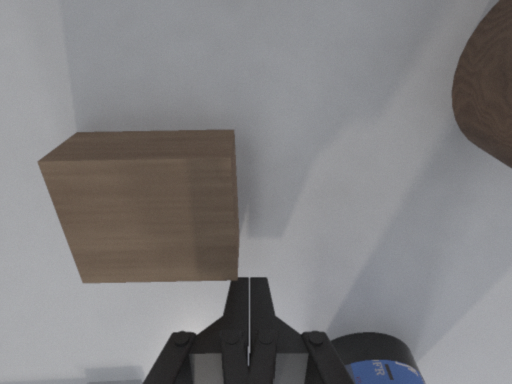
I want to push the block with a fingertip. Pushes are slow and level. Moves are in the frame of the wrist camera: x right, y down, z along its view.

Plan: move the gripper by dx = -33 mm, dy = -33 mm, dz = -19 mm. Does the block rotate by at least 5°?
No

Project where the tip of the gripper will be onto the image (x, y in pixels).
(149, 220)

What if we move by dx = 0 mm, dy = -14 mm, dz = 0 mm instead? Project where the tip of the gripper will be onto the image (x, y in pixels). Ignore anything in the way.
(249, 262)

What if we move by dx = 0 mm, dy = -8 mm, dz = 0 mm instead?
(249, 279)

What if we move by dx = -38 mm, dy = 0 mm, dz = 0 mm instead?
(152, 299)

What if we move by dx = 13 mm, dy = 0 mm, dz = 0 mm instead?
(283, 299)
